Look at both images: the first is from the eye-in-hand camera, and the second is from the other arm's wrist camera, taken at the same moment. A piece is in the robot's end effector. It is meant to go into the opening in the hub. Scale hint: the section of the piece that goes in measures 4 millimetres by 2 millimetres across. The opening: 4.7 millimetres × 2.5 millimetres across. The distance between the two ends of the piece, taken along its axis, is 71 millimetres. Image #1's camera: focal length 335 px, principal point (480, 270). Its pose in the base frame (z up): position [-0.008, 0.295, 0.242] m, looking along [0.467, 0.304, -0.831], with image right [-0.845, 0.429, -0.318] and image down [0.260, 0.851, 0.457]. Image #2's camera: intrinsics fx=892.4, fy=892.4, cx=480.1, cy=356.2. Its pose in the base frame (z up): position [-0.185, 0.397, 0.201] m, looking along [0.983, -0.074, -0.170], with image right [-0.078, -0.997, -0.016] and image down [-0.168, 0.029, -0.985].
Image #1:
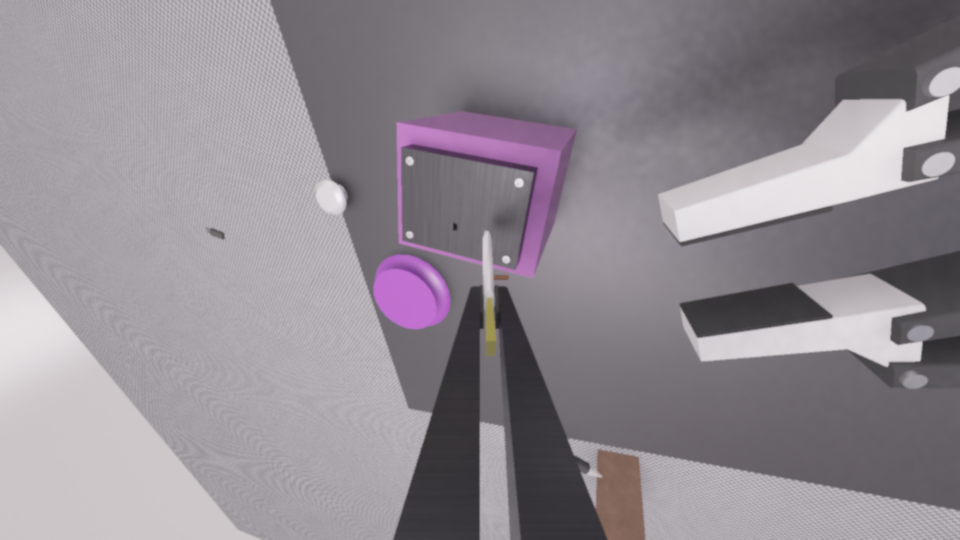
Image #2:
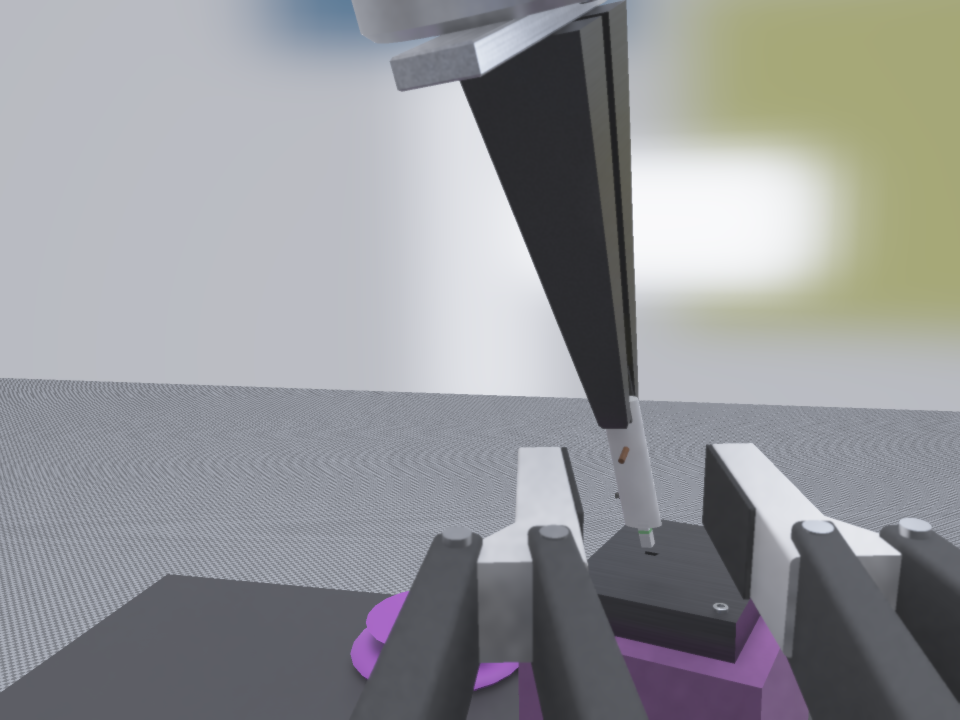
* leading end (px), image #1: (486, 234)
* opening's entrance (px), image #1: (455, 226)
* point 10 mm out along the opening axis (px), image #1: (447, 234)
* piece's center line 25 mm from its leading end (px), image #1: (487, 263)
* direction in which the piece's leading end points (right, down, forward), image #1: [0.00, -0.57, 0.82]
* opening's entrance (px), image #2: (651, 553)
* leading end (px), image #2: (647, 545)
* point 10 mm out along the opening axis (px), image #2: (651, 523)
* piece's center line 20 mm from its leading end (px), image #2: (636, 489)
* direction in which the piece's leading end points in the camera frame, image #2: [0.23, 0.88, 0.41]
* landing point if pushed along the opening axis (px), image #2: (646, 580)
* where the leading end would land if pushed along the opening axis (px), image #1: (493, 226)
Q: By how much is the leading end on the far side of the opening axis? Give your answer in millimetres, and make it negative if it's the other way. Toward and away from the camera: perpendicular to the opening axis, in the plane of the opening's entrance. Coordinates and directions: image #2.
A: -21.0
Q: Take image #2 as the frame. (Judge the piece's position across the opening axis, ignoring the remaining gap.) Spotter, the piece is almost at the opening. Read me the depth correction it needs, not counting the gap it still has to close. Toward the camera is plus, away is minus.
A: -21.0 mm
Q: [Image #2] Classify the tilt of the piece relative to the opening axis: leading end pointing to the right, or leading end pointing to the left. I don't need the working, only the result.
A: right
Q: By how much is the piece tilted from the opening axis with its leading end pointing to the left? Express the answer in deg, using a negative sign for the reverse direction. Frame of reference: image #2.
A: -10
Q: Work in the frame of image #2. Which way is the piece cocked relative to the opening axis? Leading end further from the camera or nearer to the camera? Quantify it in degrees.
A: 17° further
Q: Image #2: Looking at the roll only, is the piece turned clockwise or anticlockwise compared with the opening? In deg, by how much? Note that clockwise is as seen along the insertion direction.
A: Can't tell exactly from this view: somewhere between 19° clockwise and 15° anticlockwise. A closer look or another angle would help.
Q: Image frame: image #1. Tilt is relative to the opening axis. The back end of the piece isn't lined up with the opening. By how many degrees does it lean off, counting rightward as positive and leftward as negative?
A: +18°
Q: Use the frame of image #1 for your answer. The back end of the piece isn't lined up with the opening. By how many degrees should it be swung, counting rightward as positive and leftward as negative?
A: -18°
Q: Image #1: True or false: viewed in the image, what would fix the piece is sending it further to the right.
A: False
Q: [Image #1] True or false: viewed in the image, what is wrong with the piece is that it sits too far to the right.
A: True
